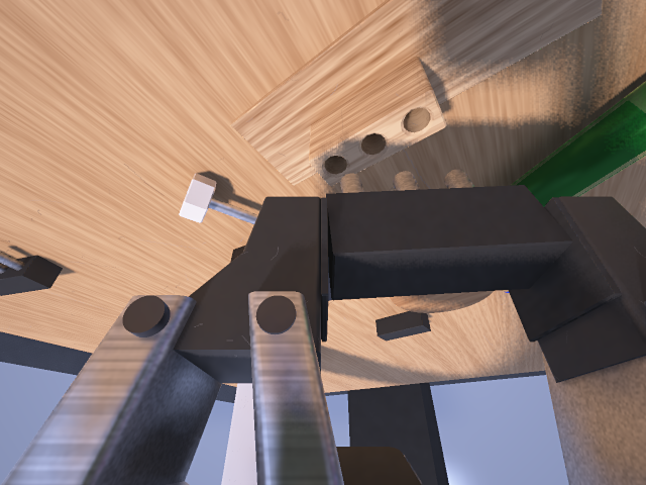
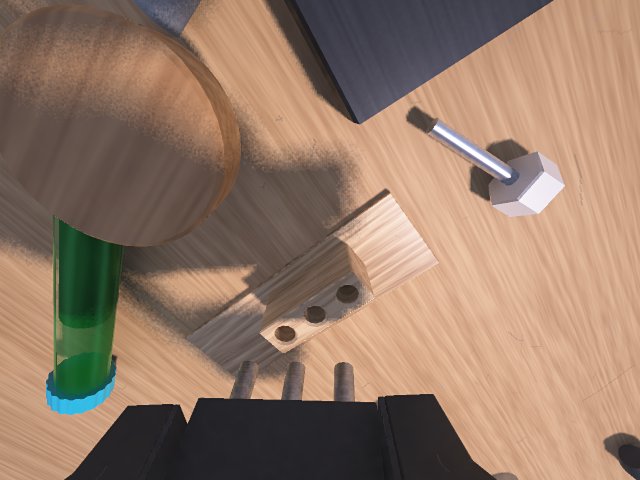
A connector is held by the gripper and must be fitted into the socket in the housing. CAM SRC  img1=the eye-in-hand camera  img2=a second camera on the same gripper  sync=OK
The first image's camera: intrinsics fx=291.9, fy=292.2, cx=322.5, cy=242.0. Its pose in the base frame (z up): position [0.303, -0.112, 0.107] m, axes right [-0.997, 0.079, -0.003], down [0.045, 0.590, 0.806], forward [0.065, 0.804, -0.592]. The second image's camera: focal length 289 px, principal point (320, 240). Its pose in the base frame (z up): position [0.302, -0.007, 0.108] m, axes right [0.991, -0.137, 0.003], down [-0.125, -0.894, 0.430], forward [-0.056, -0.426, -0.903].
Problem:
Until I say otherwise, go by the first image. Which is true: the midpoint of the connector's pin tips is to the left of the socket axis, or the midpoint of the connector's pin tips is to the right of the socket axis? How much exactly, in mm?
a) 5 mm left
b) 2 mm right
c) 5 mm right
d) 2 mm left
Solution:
c
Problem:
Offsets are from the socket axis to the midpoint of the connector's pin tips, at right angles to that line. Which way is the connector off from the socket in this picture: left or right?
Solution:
right
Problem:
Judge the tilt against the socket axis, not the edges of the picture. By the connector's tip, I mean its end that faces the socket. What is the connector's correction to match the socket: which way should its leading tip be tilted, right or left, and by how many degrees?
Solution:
Right, 6 degrees
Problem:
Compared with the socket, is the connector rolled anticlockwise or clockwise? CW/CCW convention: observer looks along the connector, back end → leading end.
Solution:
Clockwise
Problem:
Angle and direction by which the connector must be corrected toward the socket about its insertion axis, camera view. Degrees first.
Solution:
35° counterclockwise
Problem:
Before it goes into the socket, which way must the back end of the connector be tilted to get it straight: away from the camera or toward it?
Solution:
The back end must be tilted 5° away from the camera.
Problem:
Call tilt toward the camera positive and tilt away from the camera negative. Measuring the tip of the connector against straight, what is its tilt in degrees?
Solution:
-5°
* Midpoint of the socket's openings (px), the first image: (373, 146)
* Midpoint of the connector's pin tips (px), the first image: (403, 179)
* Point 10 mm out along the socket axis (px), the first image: (377, 170)
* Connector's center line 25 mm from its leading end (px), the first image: (440, 267)
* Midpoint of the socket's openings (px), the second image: (315, 316)
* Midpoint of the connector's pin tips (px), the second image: (296, 367)
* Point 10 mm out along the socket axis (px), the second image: (314, 341)
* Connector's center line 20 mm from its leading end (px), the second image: (282, 460)
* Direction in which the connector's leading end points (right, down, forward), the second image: [0.06, -0.53, 0.85]
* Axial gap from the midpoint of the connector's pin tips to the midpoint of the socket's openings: 16 mm
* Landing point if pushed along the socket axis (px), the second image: (299, 323)
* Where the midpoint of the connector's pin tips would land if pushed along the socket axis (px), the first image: (393, 138)
